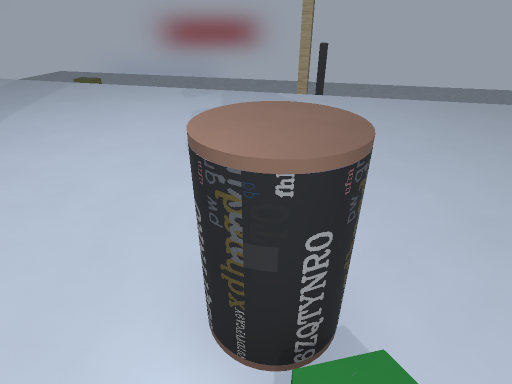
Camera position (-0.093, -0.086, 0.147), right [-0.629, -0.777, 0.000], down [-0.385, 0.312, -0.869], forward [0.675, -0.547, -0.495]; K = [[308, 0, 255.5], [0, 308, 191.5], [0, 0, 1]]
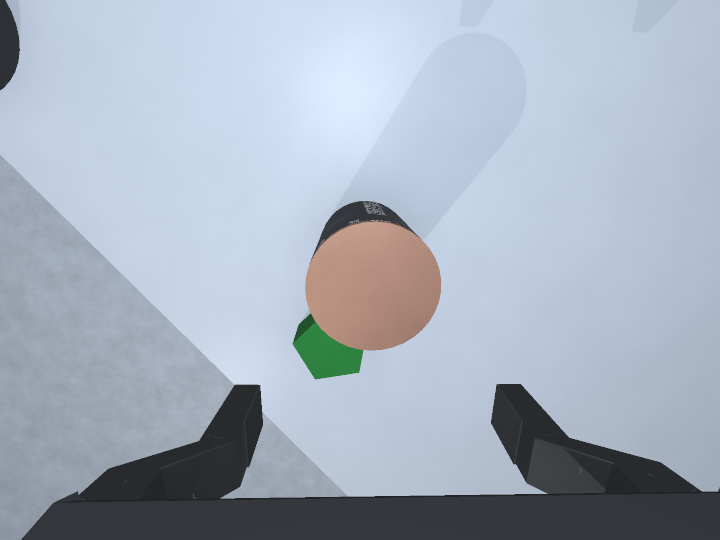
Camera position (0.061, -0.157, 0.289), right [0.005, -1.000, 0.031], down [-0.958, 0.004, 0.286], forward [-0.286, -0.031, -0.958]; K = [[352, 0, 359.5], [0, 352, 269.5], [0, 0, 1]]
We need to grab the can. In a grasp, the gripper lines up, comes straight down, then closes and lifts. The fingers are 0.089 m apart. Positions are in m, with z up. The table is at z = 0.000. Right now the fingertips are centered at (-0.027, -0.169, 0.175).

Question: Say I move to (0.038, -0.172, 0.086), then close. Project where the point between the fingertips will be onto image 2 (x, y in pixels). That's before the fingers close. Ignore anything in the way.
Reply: (374, 206)

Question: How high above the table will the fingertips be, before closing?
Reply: 0.086 m

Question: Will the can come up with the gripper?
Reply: No.

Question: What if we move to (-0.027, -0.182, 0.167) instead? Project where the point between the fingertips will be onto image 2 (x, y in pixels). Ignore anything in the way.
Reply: (410, 391)

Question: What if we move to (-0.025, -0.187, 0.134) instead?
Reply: (409, 346)

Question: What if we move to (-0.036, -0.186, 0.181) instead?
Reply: (424, 433)

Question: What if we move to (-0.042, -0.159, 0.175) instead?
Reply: (353, 438)
